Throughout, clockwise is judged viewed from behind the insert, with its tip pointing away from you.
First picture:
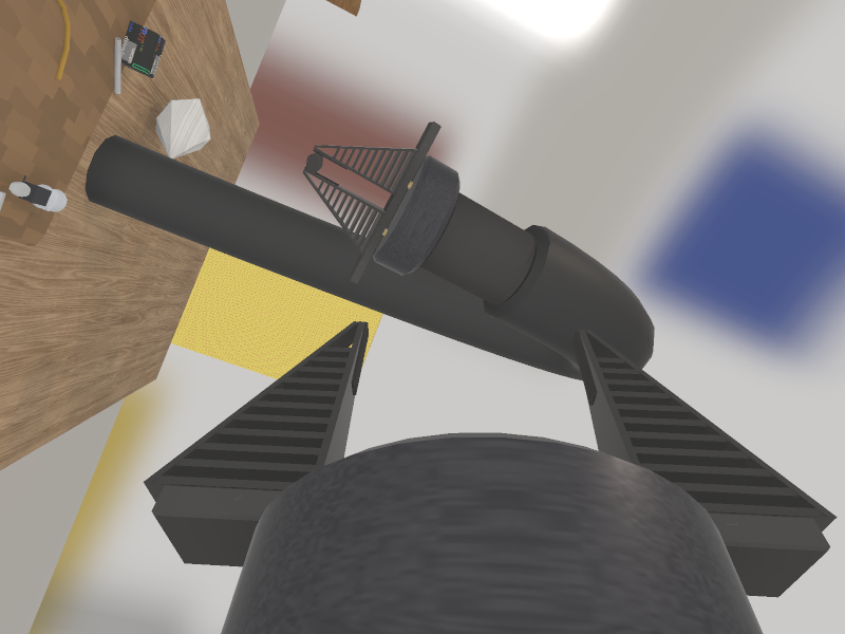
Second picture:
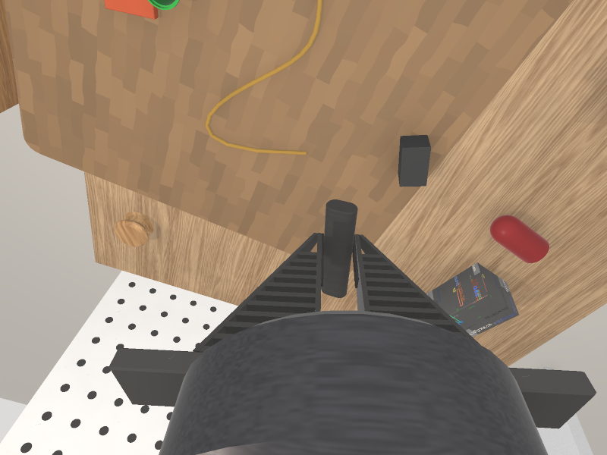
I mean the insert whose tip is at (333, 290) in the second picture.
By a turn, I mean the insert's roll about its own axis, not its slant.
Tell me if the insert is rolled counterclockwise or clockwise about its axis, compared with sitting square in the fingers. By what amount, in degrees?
Clockwise, 19°
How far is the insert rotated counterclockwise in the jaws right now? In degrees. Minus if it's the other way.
-19
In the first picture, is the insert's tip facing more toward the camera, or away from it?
Toward
